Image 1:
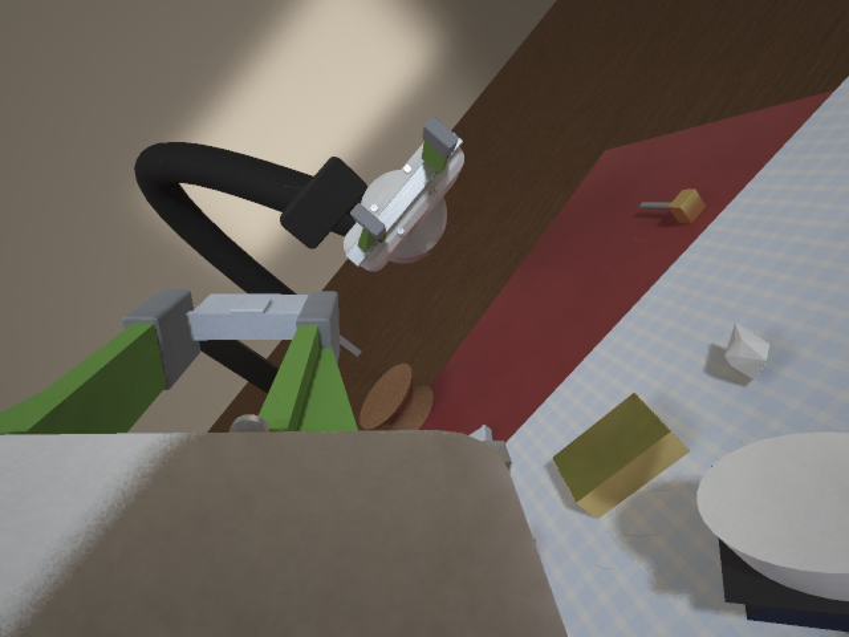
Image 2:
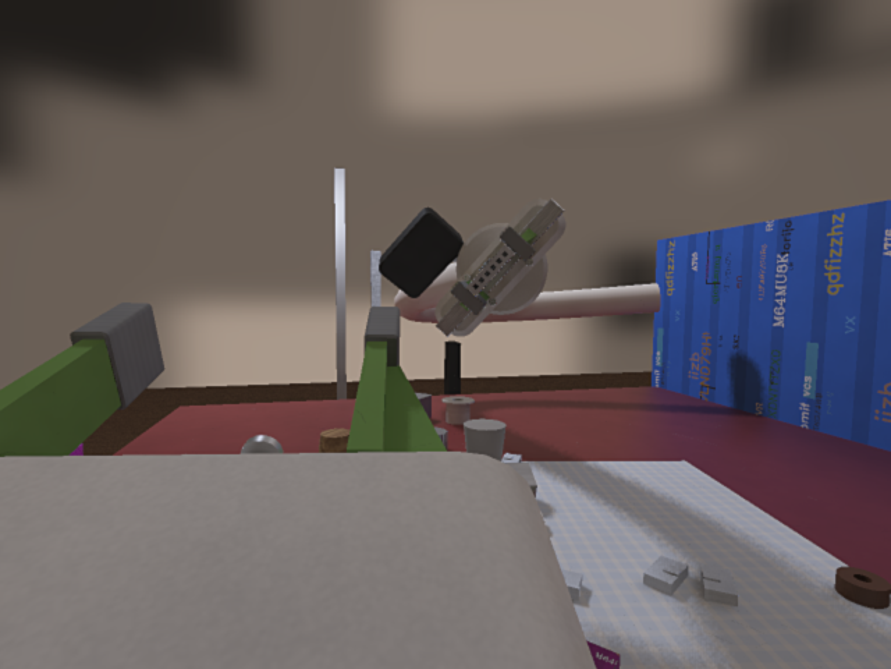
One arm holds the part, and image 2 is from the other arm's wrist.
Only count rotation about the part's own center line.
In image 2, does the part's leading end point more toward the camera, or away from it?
Toward

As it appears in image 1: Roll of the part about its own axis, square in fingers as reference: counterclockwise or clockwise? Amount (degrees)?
0 degrees
